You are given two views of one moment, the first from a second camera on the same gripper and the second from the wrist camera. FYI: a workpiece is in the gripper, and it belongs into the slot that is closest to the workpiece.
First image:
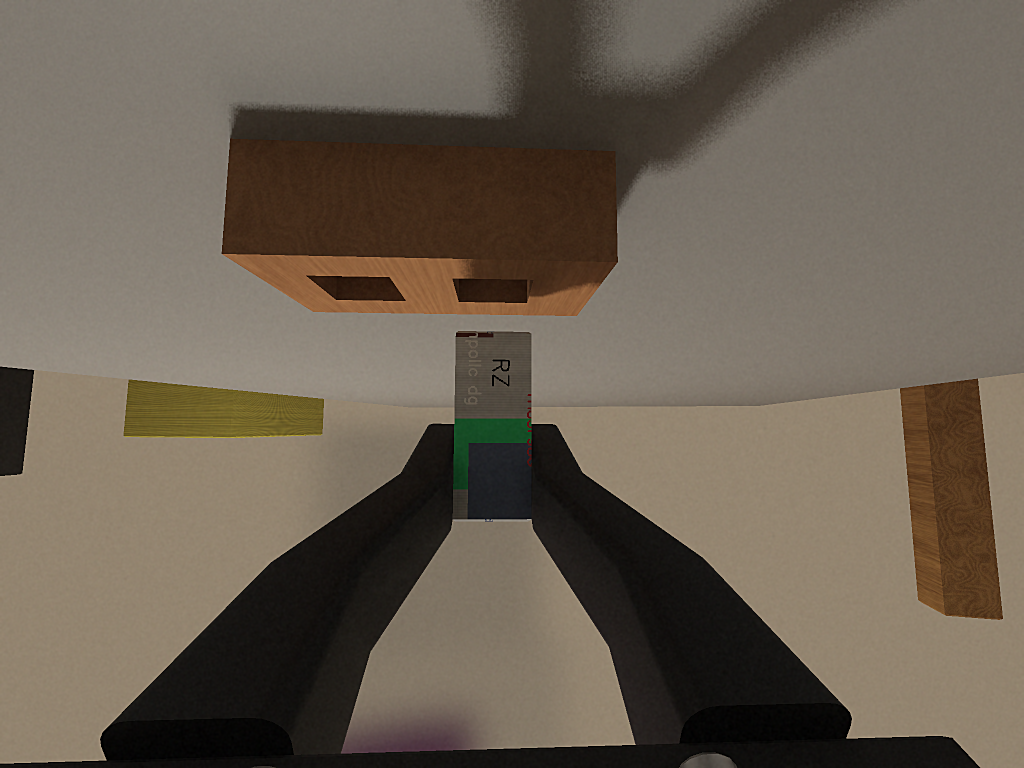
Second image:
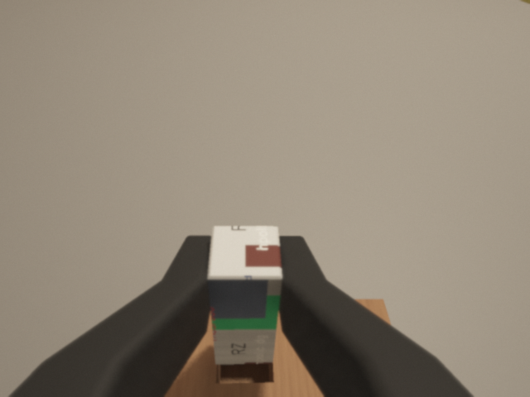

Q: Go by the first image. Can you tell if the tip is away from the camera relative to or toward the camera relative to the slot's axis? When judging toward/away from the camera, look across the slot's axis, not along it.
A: toward
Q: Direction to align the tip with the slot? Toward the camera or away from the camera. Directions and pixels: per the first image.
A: away
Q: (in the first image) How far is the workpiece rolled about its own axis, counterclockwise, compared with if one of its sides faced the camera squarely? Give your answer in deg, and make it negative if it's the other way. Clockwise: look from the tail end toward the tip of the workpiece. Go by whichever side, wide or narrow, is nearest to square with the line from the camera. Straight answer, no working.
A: 0
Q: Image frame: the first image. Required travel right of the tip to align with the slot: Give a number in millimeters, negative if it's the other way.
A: -0.3
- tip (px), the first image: (493, 338)
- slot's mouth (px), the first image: (493, 291)
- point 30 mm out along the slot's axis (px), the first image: (492, 414)
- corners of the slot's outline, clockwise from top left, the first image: (452, 278), (533, 279), (527, 303), (458, 301)
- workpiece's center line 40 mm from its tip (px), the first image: (492, 508)
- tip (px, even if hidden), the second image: (244, 338)
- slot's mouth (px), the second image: (245, 355)
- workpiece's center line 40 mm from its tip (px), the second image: (245, 252)
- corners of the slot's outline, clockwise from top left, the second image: (219, 330), (271, 329), (274, 382), (215, 383)
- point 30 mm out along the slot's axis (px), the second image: (245, 302)
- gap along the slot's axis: 11.8 mm
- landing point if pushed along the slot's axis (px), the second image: (244, 356)
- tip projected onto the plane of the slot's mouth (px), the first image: (494, 291)
